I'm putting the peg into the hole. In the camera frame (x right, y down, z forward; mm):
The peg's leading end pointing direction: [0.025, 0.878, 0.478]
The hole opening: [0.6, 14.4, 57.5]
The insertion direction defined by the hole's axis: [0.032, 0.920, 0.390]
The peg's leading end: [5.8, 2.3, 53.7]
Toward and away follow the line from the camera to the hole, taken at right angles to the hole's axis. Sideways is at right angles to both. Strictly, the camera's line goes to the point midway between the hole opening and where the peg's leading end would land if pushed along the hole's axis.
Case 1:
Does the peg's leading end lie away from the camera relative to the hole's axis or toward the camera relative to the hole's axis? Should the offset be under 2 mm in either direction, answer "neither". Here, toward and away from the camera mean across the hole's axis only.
neither
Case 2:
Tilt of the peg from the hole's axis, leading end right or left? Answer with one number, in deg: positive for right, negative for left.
-1
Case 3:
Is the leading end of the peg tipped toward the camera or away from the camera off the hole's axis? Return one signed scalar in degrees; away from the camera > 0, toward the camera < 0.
6
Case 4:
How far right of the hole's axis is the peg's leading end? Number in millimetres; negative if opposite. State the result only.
6
